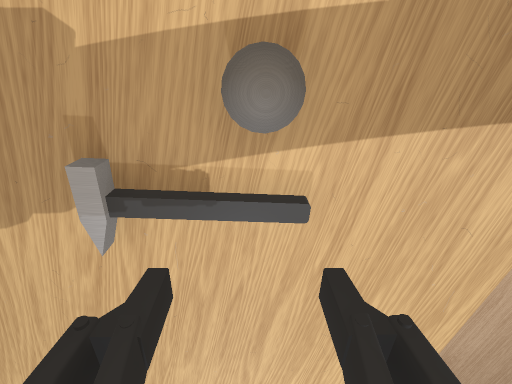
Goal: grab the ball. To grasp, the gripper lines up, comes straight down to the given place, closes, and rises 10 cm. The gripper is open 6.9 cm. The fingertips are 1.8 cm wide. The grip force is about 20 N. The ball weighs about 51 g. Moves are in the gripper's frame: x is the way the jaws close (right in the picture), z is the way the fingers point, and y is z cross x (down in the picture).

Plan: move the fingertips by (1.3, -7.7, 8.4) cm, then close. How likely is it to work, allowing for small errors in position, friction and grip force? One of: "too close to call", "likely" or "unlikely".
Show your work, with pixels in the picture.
Open fingertips: (214, 91) and (323, 93)
Their height above the table: 3.4 cm
Way in: clear.
The fingers overlap it by 2.1 cm from their tips.
Width at the pads: 5.2 cm
Once gripped, the pads press on it about 10° from head-on.
Weight: about 51 g
Center of mass: (263, 90), 0.1 cm horizontally from the middle of where it's gripped
The pads can hold that.
Answer: likely

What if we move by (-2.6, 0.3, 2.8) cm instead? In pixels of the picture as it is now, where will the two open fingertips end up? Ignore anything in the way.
(138, 249) and (262, 249)

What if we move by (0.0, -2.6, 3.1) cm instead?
(181, 201) and (312, 202)

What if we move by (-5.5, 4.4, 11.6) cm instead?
(151, 225) and (225, 225)
